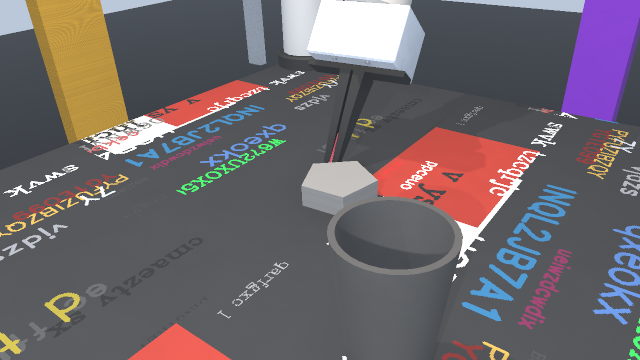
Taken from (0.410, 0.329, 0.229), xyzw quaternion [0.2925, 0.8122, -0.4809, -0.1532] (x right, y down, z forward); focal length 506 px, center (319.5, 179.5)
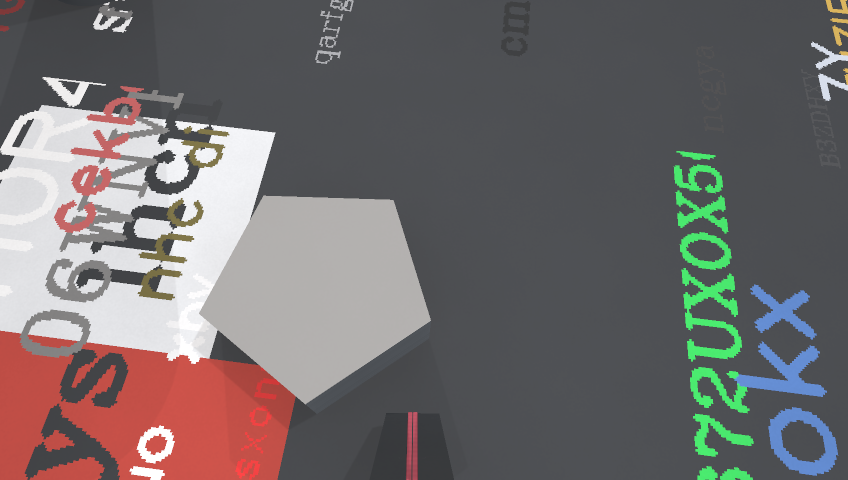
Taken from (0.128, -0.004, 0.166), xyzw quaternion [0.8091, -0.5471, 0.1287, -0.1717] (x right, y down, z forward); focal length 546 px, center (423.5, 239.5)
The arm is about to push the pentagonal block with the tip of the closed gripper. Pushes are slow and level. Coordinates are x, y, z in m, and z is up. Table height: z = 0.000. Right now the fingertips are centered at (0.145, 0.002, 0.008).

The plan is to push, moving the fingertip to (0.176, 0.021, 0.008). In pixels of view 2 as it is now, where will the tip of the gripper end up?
(393, 295)

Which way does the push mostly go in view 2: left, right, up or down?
up

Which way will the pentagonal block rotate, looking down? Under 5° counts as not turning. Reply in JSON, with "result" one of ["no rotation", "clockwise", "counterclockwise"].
{"result": "counterclockwise"}
